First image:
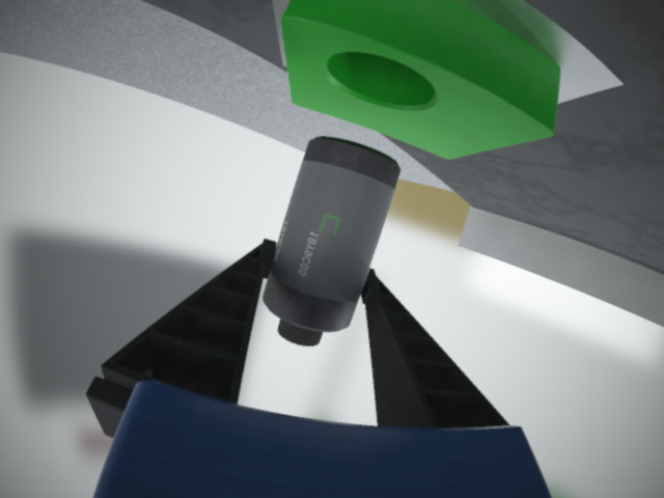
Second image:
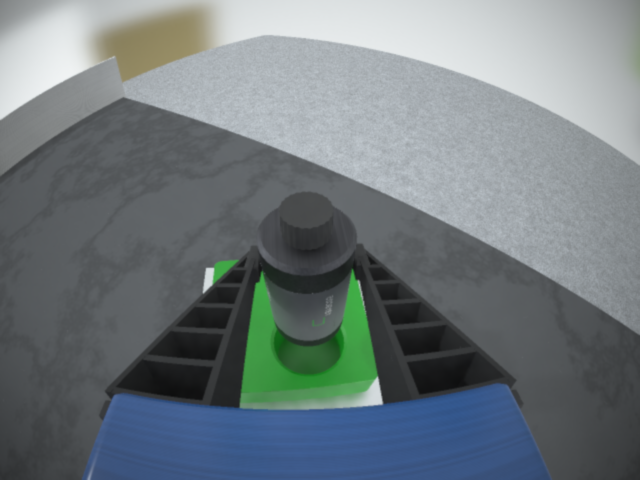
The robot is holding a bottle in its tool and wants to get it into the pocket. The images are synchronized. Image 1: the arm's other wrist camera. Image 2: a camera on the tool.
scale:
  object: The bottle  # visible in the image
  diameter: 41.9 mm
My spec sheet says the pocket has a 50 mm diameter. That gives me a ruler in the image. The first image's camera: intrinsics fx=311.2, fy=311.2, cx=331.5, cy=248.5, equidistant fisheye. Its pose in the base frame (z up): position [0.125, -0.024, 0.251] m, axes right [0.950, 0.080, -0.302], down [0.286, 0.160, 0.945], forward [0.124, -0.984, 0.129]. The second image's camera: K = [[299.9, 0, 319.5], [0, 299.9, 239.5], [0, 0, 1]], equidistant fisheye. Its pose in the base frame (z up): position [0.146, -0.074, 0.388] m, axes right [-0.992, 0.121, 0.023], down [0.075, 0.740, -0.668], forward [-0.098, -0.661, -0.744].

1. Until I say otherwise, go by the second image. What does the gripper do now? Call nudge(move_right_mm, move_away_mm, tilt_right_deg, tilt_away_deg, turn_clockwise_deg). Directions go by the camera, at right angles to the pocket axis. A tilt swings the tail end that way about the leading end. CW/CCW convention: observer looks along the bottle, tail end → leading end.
nudge(0.0, -2.0, 0, 0, 0)
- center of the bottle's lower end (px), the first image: (356, 152)
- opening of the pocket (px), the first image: (378, 84)
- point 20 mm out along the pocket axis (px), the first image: (366, 123)
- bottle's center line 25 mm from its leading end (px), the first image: (338, 206)
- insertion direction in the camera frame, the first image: [0.30, -0.94, -0.13]
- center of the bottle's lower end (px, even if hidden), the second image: (308, 316)
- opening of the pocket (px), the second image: (308, 340)
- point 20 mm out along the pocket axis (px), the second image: (308, 328)
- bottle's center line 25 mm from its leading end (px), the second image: (307, 294)
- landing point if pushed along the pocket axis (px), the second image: (308, 337)
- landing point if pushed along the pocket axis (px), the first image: (377, 86)
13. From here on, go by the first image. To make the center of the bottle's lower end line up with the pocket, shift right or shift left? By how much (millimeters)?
0.4 mm right
